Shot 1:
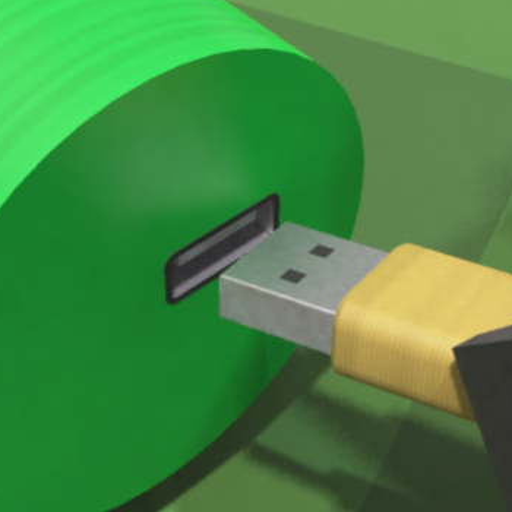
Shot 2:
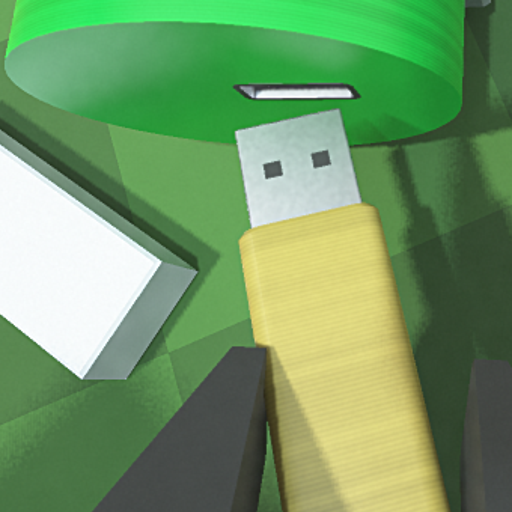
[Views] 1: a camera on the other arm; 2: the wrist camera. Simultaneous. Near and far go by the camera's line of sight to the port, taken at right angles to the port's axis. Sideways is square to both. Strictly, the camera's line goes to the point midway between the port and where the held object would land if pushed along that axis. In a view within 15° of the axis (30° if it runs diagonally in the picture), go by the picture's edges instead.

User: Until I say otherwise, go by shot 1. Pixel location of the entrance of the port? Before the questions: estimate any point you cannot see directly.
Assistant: [223, 248]
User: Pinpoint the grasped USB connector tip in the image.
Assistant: [252, 267]
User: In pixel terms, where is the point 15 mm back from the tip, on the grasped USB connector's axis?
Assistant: [399, 315]
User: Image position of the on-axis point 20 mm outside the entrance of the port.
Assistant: [374, 370]
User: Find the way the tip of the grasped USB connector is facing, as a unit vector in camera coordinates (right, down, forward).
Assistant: [-0.87, -0.28, 0.41]
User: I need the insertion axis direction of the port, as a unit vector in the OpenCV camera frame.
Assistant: [-0.68, -0.53, 0.50]
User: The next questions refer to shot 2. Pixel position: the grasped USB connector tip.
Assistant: [289, 126]
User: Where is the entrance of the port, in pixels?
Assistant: [297, 91]
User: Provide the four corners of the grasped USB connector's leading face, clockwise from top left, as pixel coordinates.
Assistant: [234, 129], [340, 106], [342, 123], [239, 145]
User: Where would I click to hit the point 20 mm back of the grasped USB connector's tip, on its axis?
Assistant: [324, 298]
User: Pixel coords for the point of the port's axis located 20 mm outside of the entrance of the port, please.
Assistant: [282, 268]
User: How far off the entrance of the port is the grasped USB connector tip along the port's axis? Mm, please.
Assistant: 4.4 mm
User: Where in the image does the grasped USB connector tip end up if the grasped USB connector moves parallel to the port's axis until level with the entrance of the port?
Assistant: [292, 89]
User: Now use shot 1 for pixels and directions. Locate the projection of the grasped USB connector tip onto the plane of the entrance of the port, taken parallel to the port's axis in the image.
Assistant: [221, 242]
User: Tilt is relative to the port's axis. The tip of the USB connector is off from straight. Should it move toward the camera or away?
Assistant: away
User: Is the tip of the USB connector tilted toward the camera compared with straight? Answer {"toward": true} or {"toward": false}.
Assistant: {"toward": true}
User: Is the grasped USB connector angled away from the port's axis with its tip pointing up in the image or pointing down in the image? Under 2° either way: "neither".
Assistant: Down
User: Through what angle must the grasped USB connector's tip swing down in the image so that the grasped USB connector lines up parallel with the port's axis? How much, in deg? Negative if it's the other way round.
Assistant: -19
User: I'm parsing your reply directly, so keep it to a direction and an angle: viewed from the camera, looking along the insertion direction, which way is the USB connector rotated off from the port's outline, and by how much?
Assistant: clockwise 13°
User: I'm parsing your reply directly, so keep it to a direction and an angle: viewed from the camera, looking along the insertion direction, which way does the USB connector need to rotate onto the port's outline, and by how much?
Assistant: counterclockwise 13°
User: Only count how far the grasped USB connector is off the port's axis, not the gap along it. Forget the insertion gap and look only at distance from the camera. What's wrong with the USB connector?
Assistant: Too close to the camera.
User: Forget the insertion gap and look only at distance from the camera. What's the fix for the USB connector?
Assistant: Move it away from the camera.
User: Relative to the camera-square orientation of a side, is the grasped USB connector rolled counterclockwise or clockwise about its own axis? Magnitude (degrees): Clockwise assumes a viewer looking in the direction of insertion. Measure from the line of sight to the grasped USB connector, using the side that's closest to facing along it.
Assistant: 34° counterclockwise
